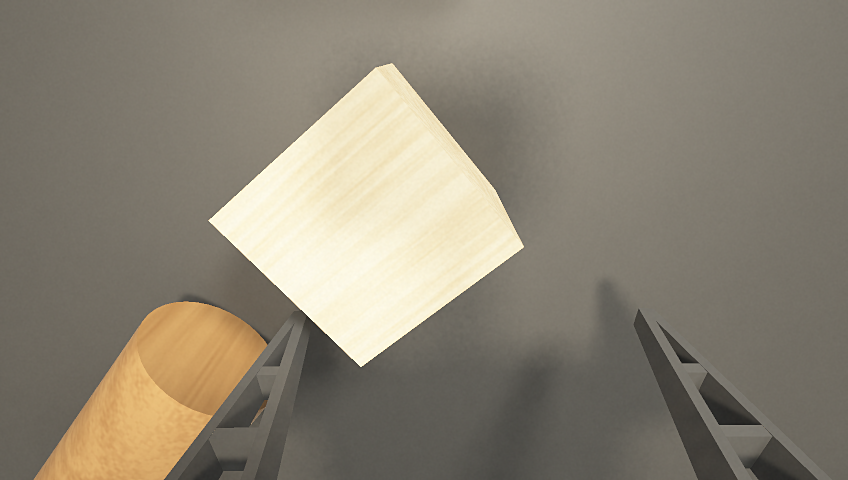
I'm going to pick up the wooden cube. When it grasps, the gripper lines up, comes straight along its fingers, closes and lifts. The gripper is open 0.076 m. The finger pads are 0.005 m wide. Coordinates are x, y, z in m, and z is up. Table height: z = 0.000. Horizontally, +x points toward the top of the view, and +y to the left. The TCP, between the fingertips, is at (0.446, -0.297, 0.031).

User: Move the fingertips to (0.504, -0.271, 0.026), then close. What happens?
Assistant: It slips out as the fingers close.

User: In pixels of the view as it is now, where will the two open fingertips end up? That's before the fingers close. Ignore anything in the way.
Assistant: (167, 51) and (541, 47)

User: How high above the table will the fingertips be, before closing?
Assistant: 0.026 m
